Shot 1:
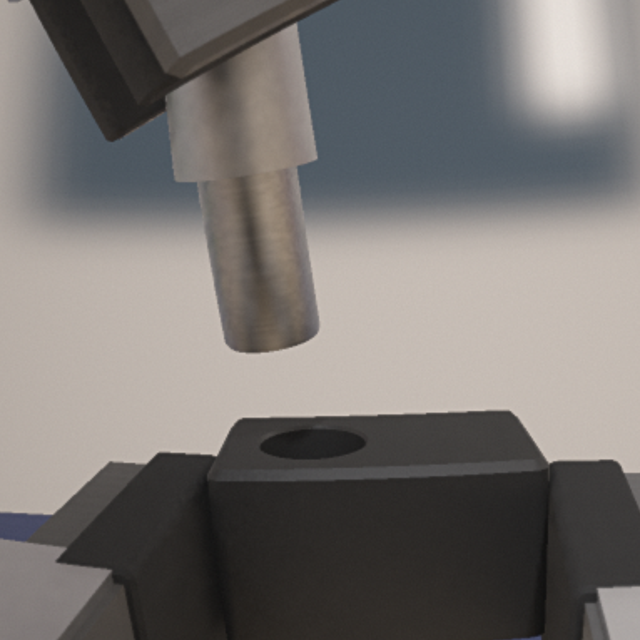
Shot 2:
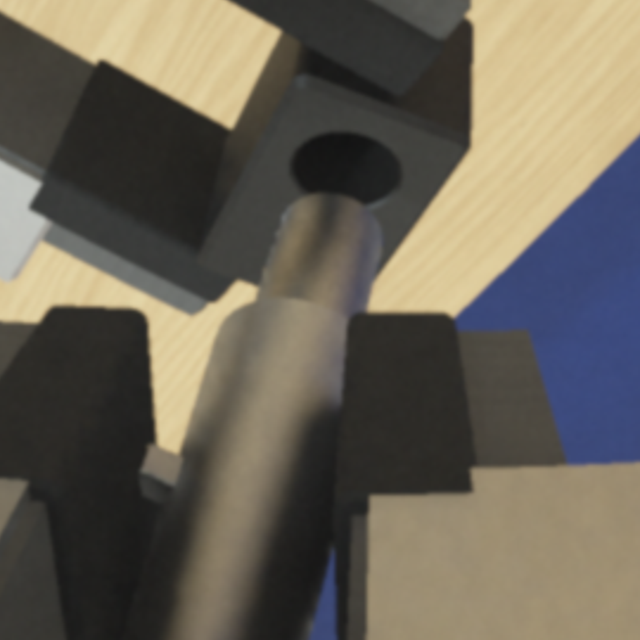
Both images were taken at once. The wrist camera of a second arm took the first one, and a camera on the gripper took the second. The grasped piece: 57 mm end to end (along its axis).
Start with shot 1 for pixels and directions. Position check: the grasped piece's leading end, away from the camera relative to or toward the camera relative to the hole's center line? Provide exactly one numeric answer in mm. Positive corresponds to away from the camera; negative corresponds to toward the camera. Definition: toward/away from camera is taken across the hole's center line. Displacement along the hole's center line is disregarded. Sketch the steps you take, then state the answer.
Shot 1: tip at [273, 336], hole at [312, 441]
Shot 2: tip at [332, 232], hole at [345, 172]
Let g be the gap along the axis, d the offset away from shot 1's camera, and s the offset to the right in shot 1
s ≈ -3.9 mm
In shot 1 it looks 11.7 mm out along the axis: 0.95 g + 0.31 d + 0.01 s = 11.7
In shot 2 it looks -0.6 mm across the axis (right is positive): 0.98 d - 0.22 s = -0.6
Solving: g = 12.8 mm, d = -1.5 mm
Answer: -1.5

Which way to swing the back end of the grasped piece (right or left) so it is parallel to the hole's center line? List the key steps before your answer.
Tip at [273, 336]
20 mm back along its center line: [244, 158]
If it were straight, that would be at [268, 155]
The difference has a component of 22.7 px left
At about 9.19 px/mm, that's 22.7 / 9.19 = 2.5 mm
Its back end leans asin(2.5 / 20) = 7° that way, so its tip points right
Answer: right

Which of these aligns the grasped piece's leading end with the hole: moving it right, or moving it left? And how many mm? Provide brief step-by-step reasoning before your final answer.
Tip at [273, 336], hole at [312, 441]
Gap along the axis ≈ 12.8 mm
Pushed straight in, it lands at [279, 446]
Its miss has a component of 33.4 px left
Scale that way ≈ 8.61 px/mm
Offset = 33.4 / 8.61 = 3.9 mm
Answer: right, 3.9 mm

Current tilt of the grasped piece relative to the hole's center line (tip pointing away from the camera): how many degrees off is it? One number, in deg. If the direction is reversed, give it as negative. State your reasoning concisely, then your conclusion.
If it were straight, the grasped piece would be seen about 79° from end-on
It's seen about 73° from end-on
Its back end leans 79 - 73 = 6° toward the camera, so its tip points away from the camera
Answer: 6
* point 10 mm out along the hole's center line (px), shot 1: [308, 357]
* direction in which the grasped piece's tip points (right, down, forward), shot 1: [0.10, 0.96, 0.24]
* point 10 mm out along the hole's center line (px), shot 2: [337, 238]
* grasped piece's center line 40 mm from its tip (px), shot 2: [244, 540]
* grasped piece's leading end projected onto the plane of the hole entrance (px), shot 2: [343, 147]
